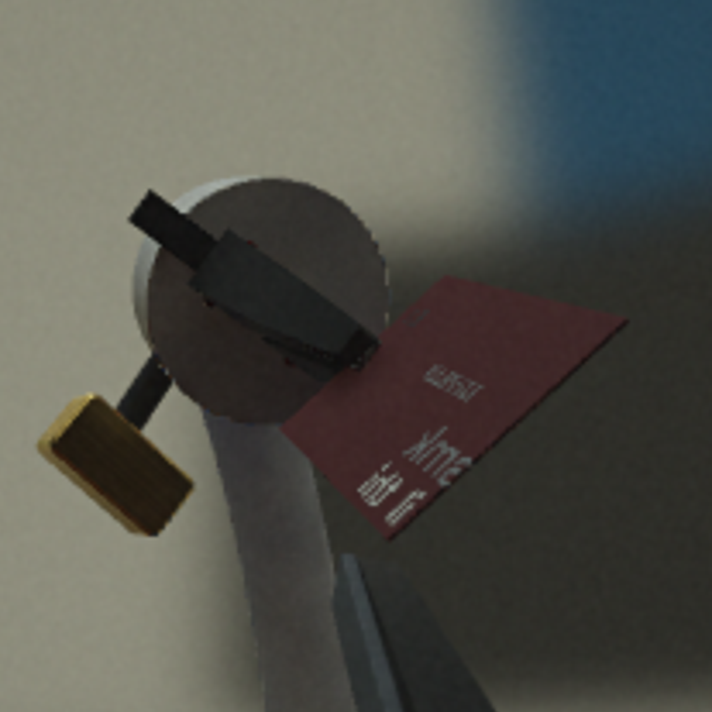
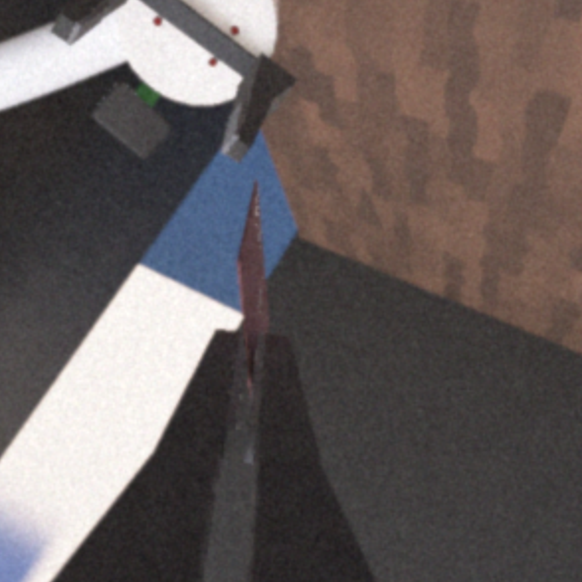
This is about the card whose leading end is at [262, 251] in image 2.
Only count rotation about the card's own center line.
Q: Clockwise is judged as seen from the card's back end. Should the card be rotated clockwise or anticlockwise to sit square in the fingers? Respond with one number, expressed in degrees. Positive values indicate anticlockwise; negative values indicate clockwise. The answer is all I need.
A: -11
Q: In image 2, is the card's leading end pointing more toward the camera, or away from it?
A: away
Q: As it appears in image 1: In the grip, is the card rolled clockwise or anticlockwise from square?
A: clockwise
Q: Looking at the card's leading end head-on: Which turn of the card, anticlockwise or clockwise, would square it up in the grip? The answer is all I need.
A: anticlockwise
